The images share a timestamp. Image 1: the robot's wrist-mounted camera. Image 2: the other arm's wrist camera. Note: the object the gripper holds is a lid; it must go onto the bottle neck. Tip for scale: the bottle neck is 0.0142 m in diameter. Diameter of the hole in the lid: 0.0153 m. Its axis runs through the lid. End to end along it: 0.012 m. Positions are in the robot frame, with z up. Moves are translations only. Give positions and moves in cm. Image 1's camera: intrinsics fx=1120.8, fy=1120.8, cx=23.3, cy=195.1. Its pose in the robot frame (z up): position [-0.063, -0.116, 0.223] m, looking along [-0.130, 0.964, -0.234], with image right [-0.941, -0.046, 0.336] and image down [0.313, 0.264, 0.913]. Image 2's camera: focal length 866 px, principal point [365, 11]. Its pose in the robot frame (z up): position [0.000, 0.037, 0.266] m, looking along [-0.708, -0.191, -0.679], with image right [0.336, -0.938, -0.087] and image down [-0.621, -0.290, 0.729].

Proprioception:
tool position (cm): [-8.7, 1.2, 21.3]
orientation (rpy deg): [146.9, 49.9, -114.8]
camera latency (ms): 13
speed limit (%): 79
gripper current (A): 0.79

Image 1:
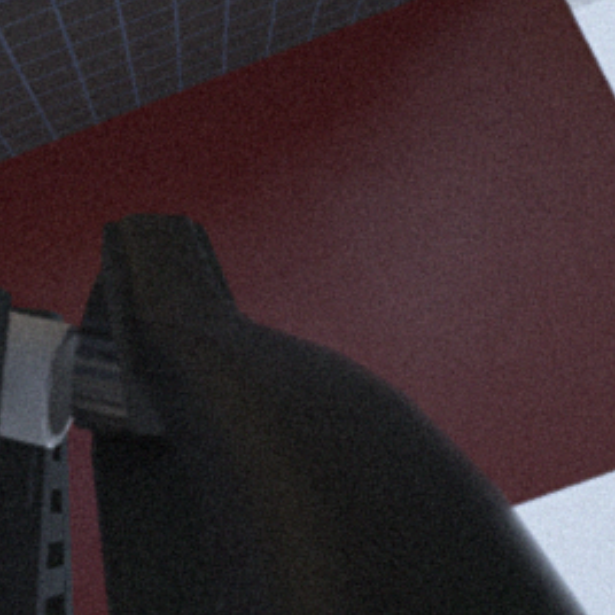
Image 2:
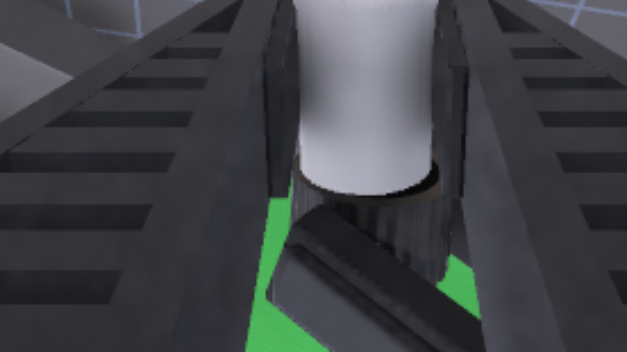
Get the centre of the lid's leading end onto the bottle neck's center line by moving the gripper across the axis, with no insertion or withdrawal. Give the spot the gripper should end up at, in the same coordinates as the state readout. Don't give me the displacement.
[-8.5, 1.4, 21.8]
